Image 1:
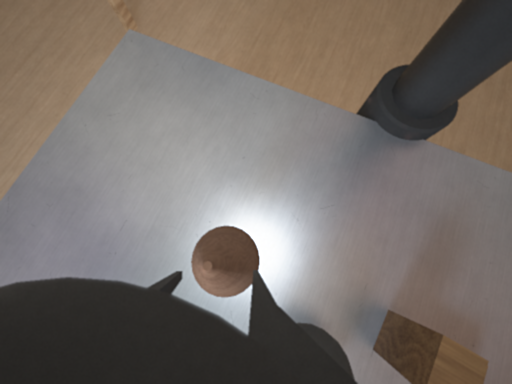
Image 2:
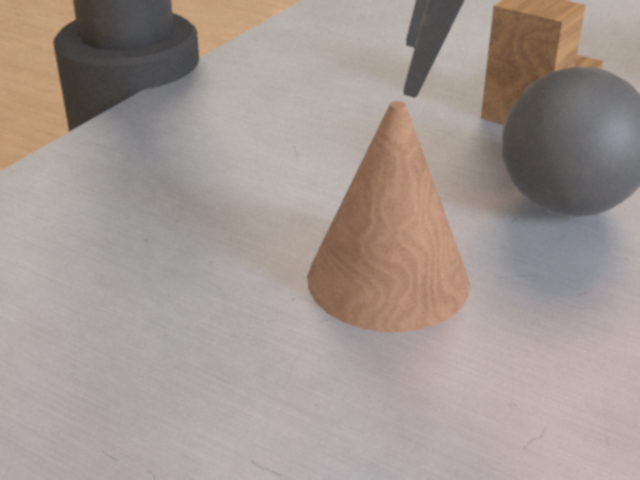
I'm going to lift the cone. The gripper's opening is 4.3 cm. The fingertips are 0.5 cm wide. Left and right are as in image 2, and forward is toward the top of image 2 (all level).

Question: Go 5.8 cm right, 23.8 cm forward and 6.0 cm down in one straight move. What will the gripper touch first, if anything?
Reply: Nothing
